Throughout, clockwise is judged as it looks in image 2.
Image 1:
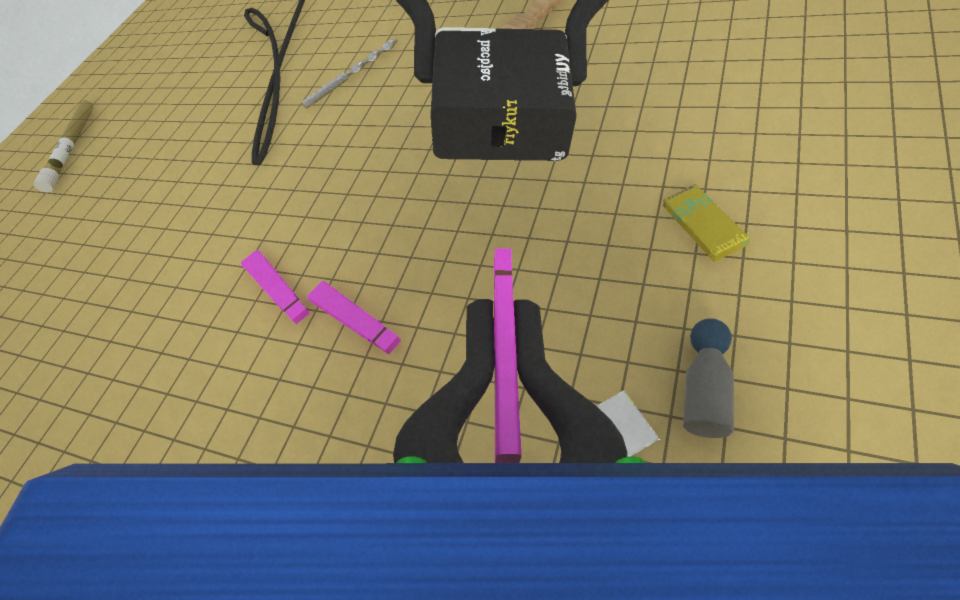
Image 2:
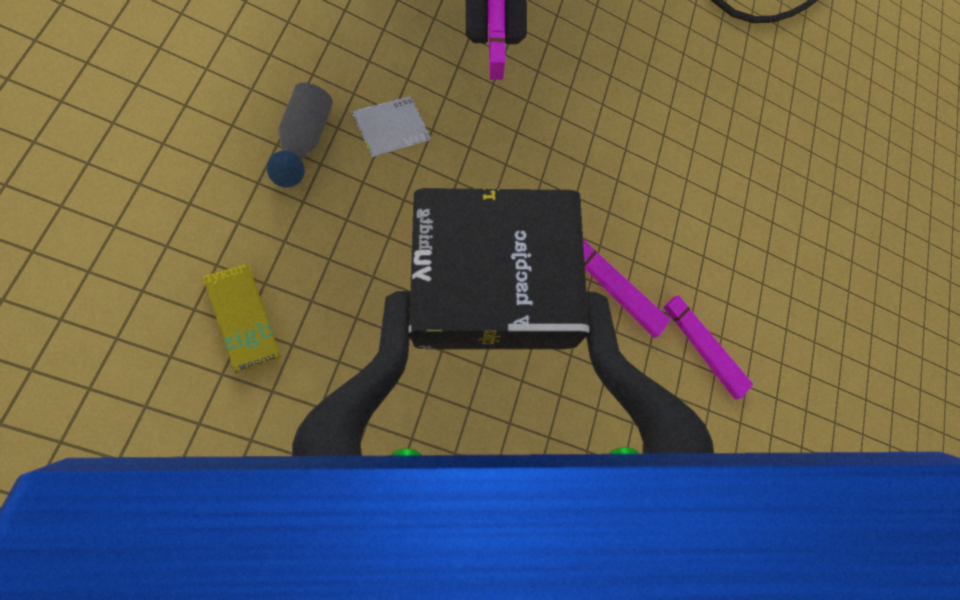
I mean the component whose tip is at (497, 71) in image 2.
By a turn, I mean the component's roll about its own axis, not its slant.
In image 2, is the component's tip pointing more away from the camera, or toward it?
Toward
